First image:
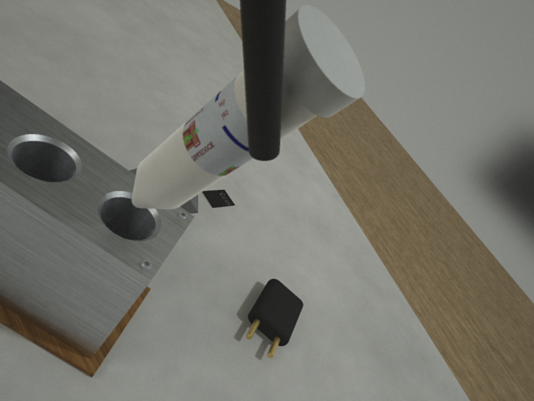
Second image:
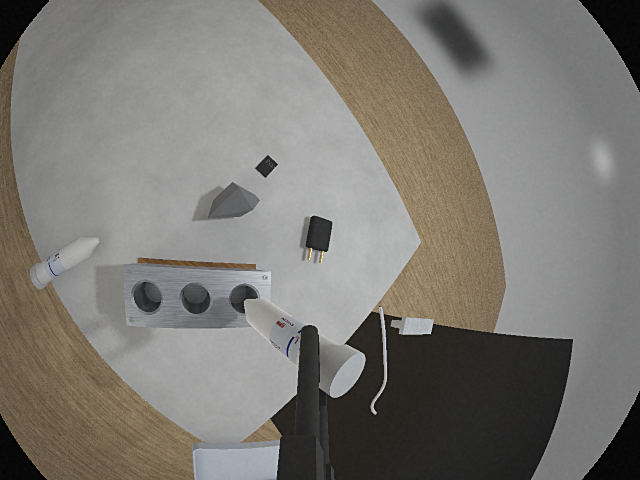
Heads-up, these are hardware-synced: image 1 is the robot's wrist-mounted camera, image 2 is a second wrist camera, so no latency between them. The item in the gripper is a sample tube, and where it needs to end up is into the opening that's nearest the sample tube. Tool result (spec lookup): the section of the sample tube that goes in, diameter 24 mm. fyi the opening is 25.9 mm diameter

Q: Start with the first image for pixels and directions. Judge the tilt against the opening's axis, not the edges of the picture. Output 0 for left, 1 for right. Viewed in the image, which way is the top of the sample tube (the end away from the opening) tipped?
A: 1

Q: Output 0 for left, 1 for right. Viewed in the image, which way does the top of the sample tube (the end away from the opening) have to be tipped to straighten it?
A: 0

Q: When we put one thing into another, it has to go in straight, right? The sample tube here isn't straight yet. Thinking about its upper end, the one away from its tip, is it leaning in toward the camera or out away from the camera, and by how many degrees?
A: In toward the camera, 15 degrees.

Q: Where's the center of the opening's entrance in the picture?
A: x=130, y=215

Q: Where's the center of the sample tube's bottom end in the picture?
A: x=138, y=201

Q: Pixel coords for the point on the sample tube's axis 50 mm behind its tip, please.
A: x=203, y=151

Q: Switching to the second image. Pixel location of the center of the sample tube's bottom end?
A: x=246, y=302

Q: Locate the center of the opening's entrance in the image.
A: x=245, y=300

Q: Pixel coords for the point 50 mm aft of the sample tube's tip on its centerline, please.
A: x=280, y=329

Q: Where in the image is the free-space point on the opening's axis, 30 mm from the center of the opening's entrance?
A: x=253, y=306

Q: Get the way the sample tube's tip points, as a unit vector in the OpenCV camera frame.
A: [-0.68, -0.17, 0.71]

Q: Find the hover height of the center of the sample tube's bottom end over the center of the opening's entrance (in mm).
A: 9.3 mm

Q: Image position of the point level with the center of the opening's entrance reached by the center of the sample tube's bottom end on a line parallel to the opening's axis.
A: x=244, y=300

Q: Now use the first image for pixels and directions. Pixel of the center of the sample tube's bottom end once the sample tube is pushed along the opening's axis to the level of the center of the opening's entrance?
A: x=129, y=214
